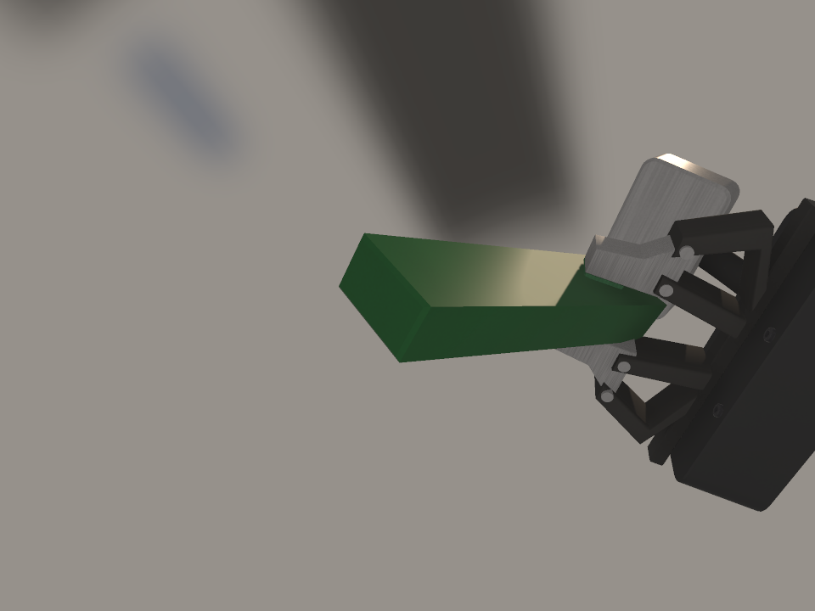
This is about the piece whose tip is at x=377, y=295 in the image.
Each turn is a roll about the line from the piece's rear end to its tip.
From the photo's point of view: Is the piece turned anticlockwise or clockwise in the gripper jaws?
clockwise
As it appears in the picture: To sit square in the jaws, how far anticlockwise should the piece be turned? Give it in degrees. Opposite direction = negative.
5
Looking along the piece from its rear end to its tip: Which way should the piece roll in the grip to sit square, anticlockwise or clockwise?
clockwise
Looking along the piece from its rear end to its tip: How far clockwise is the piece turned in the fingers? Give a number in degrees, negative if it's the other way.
-5
